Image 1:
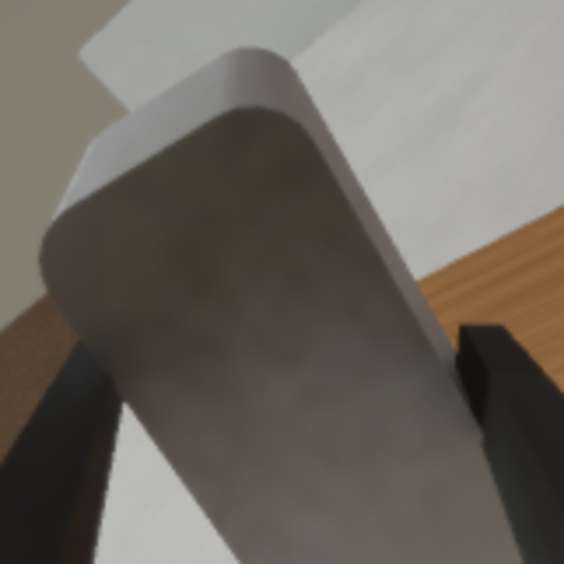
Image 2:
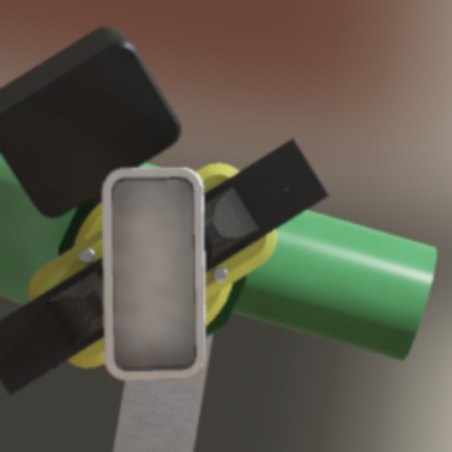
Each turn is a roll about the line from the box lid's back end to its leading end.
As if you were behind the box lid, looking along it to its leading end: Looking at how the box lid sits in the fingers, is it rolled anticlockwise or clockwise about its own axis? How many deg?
31° anticlockwise
